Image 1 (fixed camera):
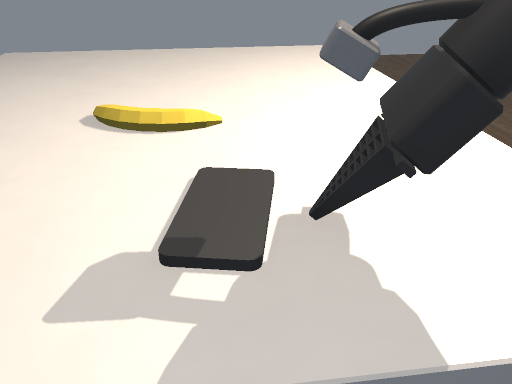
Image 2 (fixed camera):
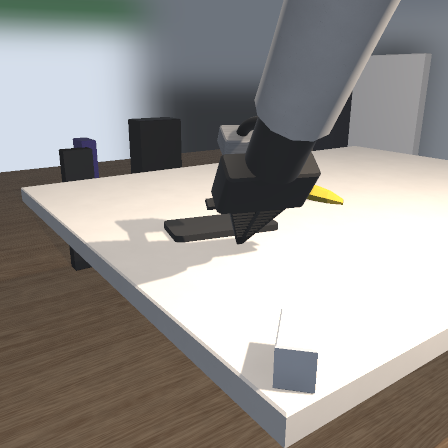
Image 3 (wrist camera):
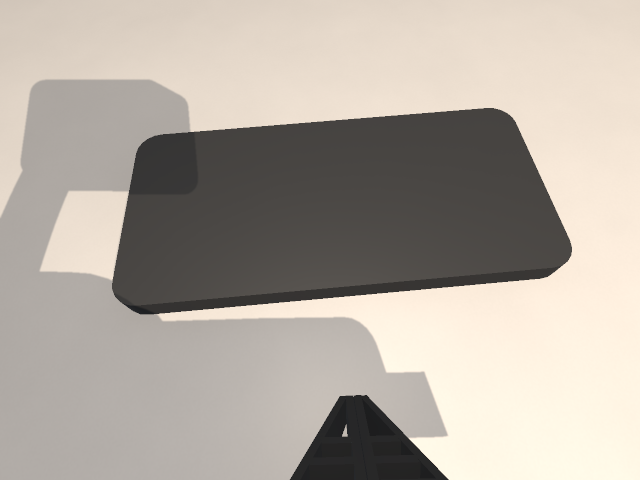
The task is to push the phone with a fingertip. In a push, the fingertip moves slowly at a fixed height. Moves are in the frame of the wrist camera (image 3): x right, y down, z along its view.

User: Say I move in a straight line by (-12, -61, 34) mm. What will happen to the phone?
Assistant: It slides, and turns clockwise by about 10° (seen from above).

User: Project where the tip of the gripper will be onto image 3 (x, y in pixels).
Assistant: (315, 208)

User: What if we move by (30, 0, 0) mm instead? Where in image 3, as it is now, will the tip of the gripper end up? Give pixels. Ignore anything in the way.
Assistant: (453, 407)
